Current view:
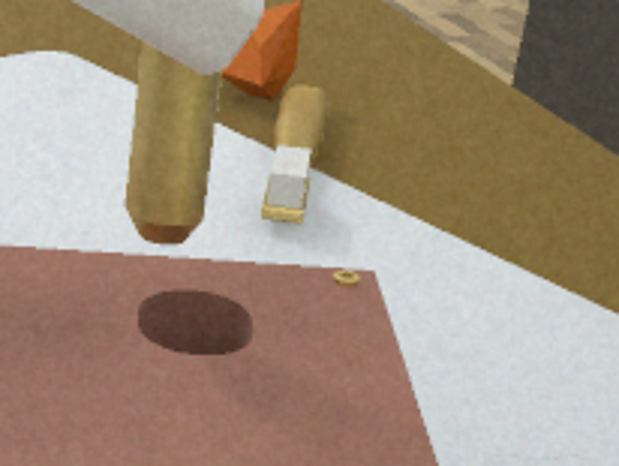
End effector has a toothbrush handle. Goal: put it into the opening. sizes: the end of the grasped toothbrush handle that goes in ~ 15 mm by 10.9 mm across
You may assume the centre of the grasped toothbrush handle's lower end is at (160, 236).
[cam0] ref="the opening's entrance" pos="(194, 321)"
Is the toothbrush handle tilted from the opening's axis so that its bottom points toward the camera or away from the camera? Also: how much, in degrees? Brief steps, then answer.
Bottom at (160, 236)
20 mm back along its center line: (175, 112)
If it were straight, that would be at (172, 117)
The difference has a component of 6.3 px away from the camera
At about 2.23 px/mm, that's 6.3 / 2.23 = 2.8 mm
Its top leans asin(2.8 / 20) = 8° that way, so its bottom points toward the camera
Answer: 8 degrees toward

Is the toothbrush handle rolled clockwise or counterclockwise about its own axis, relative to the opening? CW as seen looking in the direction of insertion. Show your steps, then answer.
Across its bottom, its midline runs from (140, 236) to (180, 236)
Matched to the opening, that would run from (139, 234) to (181, 238)
So it's rolled about 17° counterclockwise
Answer: Counterclockwise

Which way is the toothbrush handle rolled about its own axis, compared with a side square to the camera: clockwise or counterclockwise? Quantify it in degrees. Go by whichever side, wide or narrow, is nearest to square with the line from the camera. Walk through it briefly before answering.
Across its bottom, its midline runs from (140, 236) to (180, 236)
Square to the camera, that would run from (139, 234) to (181, 238)
So it's rolled about 20° counterclockwise
Answer: 20 degrees counterclockwise

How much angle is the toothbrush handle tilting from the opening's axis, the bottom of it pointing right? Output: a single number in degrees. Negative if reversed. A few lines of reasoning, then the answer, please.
Bottom at (160, 236)
20 mm back along its center line: (175, 112)
If it were straight, that would be at (172, 117)
The difference has a component of 2.0 px right
At about 6.65 px/mm, that's 2.0 / 6.65 = 0.3 mm
Its top leans asin(0.3 / 20) = 1° that way, so its bottom points left
Answer: -1
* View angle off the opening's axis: 62 degrees
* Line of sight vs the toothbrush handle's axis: 74 degrees
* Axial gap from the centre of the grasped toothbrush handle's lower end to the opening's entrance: 14.8 mm
